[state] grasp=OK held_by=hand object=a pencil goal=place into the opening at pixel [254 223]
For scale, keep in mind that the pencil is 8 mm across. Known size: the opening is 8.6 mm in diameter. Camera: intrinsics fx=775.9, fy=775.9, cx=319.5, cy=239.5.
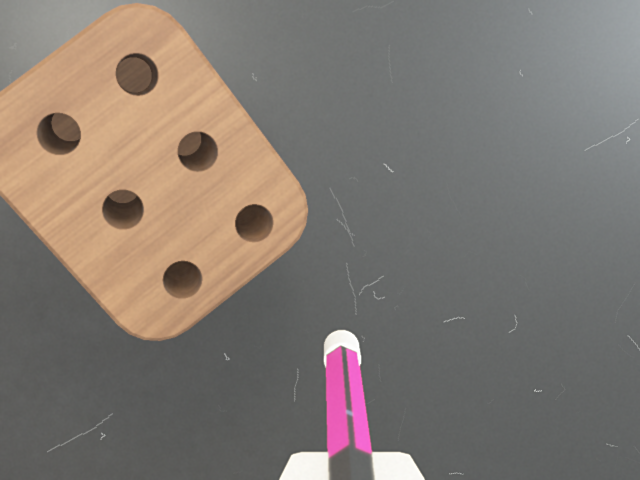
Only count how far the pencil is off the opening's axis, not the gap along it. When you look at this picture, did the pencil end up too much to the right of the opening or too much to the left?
right

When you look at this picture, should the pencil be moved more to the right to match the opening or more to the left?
left

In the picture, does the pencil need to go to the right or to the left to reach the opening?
It needs to go to the left.

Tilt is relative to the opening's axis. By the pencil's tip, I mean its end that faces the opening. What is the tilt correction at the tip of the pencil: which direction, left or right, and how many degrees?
Left, 14°

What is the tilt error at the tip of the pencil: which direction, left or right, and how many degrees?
Right, 14°

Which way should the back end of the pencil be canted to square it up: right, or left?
It should be canted right.

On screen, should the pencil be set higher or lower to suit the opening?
higher

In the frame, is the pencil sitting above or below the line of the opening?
Below

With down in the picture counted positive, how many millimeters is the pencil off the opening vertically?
29 mm
